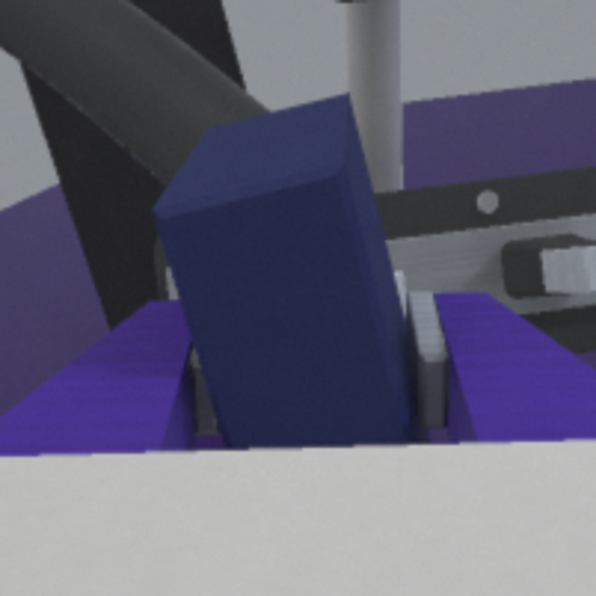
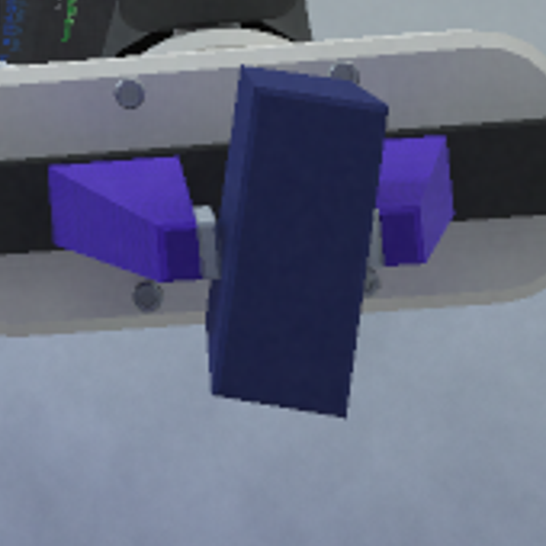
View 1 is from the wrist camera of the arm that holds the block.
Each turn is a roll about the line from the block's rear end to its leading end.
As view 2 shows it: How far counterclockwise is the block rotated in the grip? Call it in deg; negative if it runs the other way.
-13
